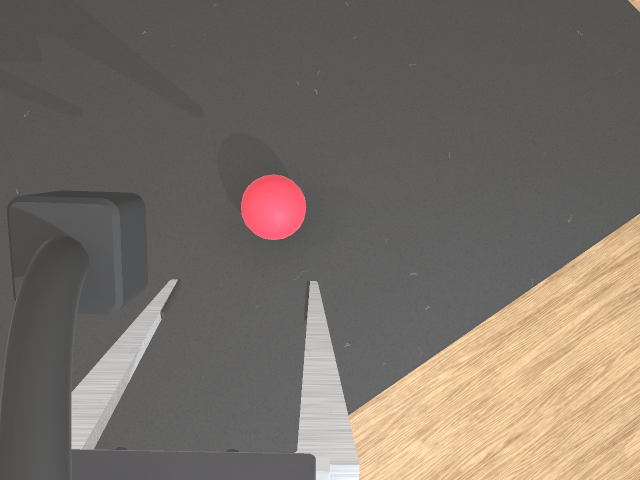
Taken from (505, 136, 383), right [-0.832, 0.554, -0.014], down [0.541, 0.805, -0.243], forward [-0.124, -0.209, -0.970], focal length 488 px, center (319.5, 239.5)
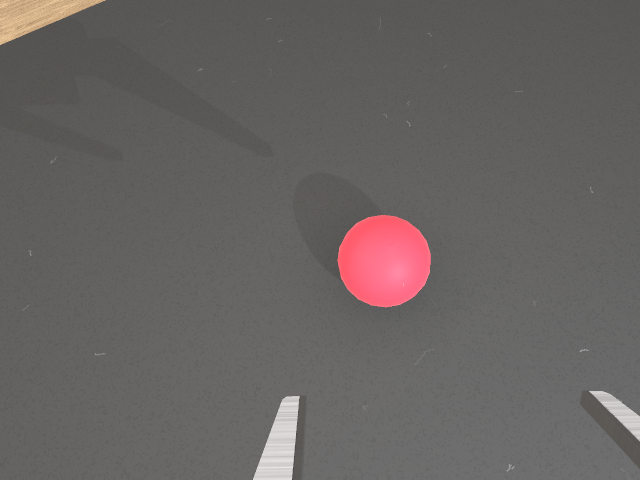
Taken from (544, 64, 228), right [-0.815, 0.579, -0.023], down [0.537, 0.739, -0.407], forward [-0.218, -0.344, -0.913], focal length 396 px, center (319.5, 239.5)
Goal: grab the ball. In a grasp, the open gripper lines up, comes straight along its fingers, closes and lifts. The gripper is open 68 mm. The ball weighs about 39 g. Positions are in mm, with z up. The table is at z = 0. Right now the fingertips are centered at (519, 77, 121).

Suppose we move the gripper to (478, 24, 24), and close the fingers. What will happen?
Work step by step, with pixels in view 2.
Open fingertips: (322, 275) and (447, 272)
Their height above the table: 24 mm
Way in: clear.
The fingers overlap it by 21 mm from their tips.
Width at the pads: 47 mm
Once gripped, the pads press on it about 10° from head-on.
Weight: about 39 g
Center of mass: (383, 260)
The pads can hold that.
Answer: It's held firmly, and lifts cleanly.

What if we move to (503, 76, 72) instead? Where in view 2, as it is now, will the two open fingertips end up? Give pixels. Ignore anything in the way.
(347, 377) and (530, 374)

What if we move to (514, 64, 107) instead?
(298, 354) and (529, 349)

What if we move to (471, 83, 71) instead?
(424, 342) and (600, 339)

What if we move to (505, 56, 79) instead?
(311, 332) and (494, 329)

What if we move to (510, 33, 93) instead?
(262, 281) and (453, 277)

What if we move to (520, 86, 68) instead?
(324, 430) and (511, 427)

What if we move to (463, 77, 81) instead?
(433, 312) and (617, 309)
